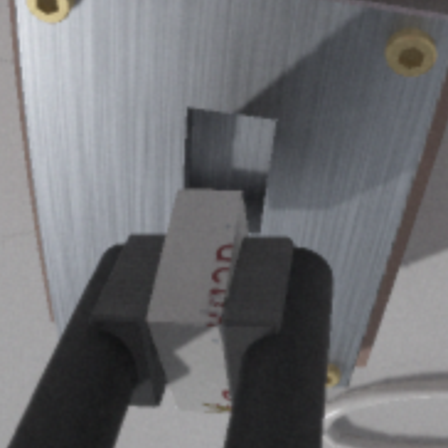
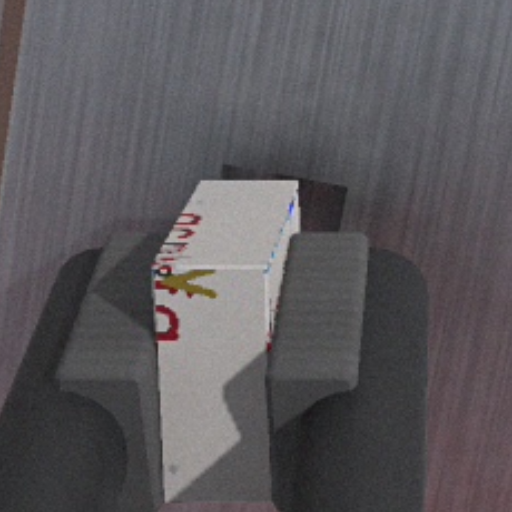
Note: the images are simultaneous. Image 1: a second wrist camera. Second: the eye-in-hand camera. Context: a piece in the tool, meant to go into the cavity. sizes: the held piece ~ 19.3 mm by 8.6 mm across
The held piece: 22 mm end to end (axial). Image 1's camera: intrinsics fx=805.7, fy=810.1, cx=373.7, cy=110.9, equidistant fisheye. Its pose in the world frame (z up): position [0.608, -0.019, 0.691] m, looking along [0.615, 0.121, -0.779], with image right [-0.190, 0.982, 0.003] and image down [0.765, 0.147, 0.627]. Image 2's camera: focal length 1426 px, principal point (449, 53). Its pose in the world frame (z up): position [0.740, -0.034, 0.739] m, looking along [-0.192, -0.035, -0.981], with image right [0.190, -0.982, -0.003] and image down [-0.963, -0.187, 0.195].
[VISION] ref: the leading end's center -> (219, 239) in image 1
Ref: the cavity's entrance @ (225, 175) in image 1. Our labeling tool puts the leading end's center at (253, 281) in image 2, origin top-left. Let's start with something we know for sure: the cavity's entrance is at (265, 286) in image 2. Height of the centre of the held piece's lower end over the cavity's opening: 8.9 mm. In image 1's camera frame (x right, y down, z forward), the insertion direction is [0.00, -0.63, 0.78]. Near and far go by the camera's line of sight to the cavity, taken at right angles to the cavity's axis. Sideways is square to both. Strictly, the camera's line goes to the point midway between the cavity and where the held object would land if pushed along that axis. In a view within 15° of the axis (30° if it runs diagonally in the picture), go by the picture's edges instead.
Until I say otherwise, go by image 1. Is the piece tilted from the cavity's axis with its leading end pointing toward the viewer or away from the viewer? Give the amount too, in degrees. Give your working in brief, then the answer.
If it were straight, the piece would be seen about 49° from end-on
It's seen about 48° from end-on
Its tail end leans 49 - 48 = 1° toward the viewer, so its leading end points away from the viewer
Final answer: away, 1°

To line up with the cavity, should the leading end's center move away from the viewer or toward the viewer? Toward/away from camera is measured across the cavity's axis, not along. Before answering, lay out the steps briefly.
Image 1: leading end at (219, 239), cavity at (225, 175)
Image 2: leading end at (253, 281), cavity at (265, 286)
Let g be the gap along the axis, d the offset away from image 1's camera, and s the offset to the right in image 1
s ≈ 0.8 mm
In image 1 it looks 8.9 mm out along the axis: 0.7 g + 0.71 d = 8.9
In image 2 it looks -0.1 mm out along the axis: 0.37 g - 0.92 d + 0.09 s = -0.1
Solving: g = 8.9 mm, d = 3.8 mm
Final answer: toward

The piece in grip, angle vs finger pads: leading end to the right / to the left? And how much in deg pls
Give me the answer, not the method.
0°

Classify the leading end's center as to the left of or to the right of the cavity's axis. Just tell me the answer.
right

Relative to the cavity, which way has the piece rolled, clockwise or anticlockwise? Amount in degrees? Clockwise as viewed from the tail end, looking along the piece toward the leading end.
anticlockwise, 11°

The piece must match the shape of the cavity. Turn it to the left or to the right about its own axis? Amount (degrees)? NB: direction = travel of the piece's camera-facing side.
right, 11°
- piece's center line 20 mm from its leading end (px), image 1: (198, 359)
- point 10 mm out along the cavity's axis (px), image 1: (215, 226)
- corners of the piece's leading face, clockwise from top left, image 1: (177, 188), (242, 189), (257, 285), (199, 283)
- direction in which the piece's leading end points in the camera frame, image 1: [0.00, -0.62, 0.79]
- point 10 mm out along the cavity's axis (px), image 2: (250, 326)
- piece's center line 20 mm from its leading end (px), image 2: (217, 377)
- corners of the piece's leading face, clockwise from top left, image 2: (201, 179), (298, 179), (303, 381), (209, 381)
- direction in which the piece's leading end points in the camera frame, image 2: [0.00, -0.21, 0.98]
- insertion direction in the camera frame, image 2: [0.00, -0.20, 0.98]
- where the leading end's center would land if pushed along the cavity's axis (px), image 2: (265, 249)
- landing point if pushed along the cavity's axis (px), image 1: (227, 194)

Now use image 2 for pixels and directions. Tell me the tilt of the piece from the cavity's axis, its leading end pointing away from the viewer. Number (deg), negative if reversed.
-1
